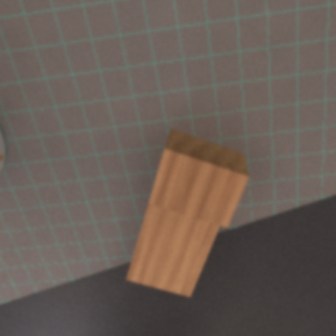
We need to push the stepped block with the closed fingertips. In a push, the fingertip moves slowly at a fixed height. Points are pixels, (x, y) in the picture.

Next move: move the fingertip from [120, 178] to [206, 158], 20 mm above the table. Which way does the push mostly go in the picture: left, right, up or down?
right

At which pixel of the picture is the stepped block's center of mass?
[186, 208]

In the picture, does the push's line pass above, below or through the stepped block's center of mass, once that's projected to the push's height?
Above it

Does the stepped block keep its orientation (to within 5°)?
No.
